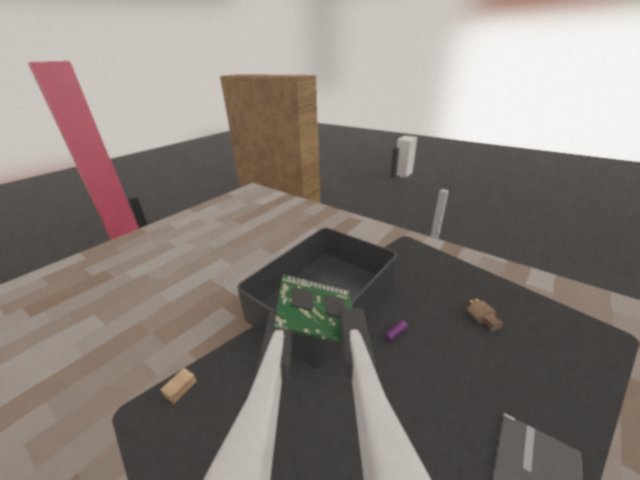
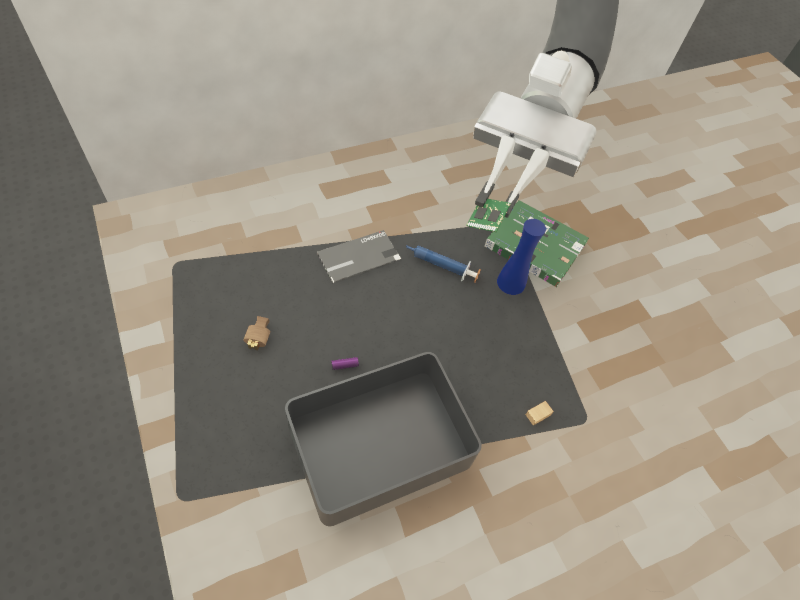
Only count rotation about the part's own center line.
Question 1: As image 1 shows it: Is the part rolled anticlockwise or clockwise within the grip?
Clockwise
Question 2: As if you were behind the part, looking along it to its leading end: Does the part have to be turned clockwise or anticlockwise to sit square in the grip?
Anticlockwise
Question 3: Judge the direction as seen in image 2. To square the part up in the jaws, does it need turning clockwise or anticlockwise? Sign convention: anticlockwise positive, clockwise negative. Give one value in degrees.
-17
